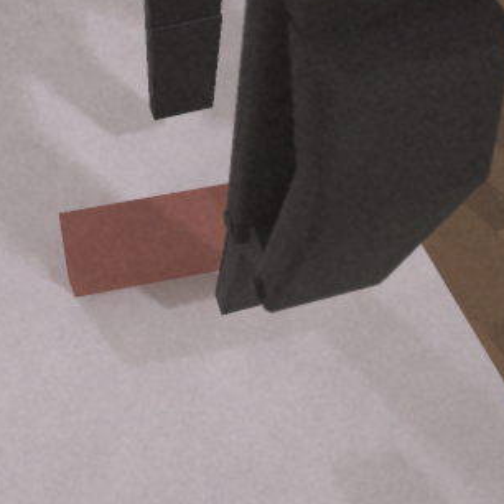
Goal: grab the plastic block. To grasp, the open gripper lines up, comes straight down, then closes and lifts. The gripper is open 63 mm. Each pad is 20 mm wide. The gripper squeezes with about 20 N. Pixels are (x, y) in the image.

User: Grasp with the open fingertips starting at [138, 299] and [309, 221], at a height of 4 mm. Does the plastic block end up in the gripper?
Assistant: No.
